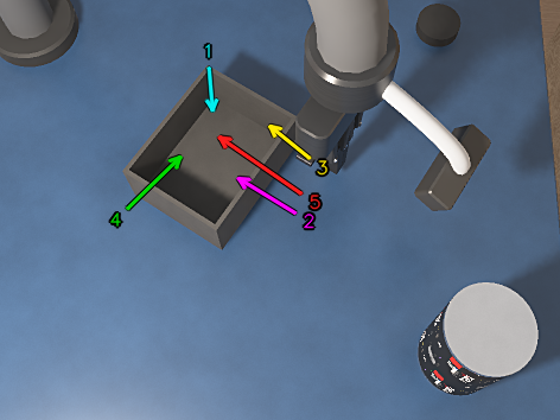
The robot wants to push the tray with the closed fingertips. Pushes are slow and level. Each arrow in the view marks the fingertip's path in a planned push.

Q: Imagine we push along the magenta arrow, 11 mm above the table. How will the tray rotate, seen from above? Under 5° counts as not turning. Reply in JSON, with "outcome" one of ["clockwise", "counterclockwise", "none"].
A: {"outcome": "none"}
